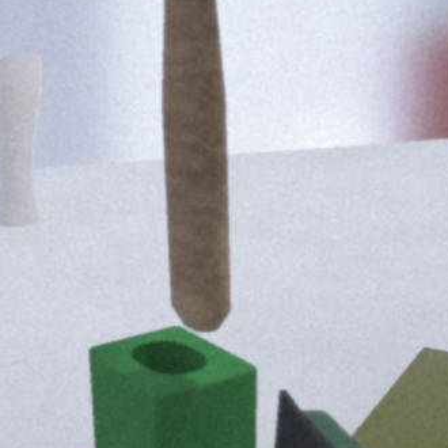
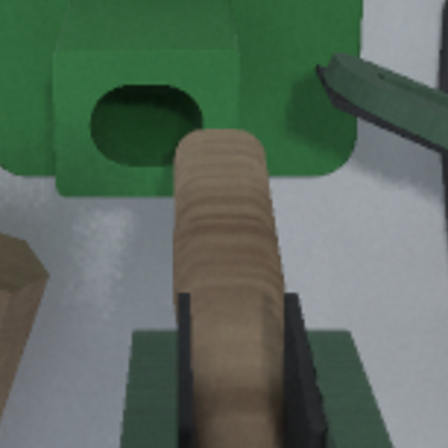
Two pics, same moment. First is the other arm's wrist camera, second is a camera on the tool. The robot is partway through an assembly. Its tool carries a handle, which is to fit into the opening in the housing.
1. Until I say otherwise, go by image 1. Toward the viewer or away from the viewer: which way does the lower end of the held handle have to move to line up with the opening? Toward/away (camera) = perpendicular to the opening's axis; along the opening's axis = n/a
away
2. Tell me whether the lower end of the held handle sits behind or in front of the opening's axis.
in front
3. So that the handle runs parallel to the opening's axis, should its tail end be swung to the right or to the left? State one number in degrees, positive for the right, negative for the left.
1
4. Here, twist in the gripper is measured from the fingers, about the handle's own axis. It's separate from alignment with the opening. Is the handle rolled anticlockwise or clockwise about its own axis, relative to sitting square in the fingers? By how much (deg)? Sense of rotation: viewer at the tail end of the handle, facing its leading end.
0°
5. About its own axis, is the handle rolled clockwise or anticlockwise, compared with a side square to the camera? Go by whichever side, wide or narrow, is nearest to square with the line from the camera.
anticlockwise
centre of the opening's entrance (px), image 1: (168, 356)
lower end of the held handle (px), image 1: (201, 325)
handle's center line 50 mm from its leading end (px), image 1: (191, 70)
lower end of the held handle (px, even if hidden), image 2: (219, 147)
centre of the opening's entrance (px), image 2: (146, 125)
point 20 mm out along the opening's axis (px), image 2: (143, 175)
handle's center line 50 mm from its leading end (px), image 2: (231, 319)
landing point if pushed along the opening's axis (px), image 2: (216, 122)
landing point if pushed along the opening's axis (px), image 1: (202, 375)
